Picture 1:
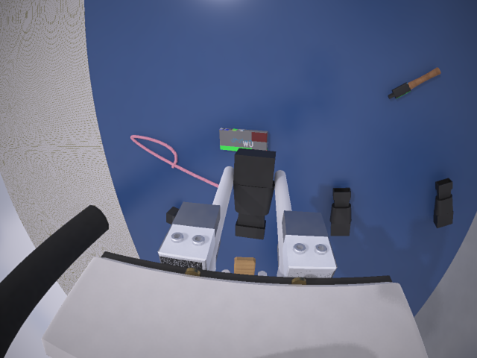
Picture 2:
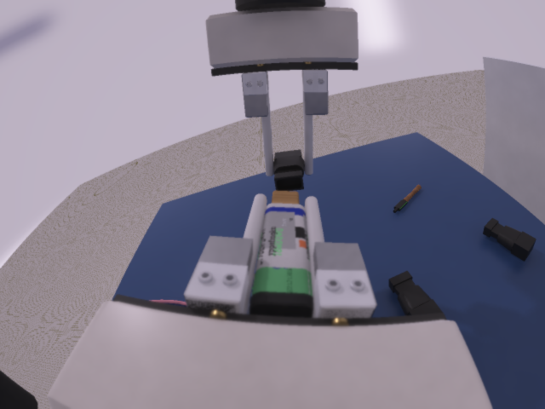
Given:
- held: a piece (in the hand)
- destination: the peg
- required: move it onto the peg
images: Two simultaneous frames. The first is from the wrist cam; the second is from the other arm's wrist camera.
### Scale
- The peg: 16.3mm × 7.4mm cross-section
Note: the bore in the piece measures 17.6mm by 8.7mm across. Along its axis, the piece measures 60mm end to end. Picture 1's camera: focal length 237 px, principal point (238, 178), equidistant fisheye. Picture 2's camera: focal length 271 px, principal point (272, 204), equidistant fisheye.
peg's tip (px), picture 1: (245, 258)
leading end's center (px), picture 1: (250, 233)
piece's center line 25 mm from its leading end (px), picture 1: (252, 203)
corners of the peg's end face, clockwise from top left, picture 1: (236, 256), (253, 257), (253, 260), (236, 260)
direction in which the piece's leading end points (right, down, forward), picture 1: [-0.04, 0.92, 0.40]
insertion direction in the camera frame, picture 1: [-0.04, 0.92, 0.39]
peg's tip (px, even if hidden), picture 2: (285, 195)
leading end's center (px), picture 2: (289, 183)
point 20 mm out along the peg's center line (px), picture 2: (285, 183)
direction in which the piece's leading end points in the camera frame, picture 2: [-0.05, 0.46, -0.89]
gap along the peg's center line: 23.1 mm
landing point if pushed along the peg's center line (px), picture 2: (289, 197)
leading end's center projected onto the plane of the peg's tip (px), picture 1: (248, 257)
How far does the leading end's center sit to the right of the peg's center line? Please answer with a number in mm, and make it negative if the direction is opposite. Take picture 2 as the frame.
+2.4
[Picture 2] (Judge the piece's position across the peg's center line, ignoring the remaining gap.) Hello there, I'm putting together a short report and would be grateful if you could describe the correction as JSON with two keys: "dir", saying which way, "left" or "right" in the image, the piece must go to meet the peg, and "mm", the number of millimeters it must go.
{"dir": "left", "mm": 2.4}
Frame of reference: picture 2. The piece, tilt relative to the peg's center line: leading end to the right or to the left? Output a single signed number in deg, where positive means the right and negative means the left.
0
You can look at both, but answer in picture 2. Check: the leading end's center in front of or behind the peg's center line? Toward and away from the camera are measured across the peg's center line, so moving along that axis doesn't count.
behind
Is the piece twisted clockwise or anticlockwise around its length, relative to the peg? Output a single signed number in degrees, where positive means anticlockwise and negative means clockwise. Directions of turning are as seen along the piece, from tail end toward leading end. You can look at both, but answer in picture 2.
-10
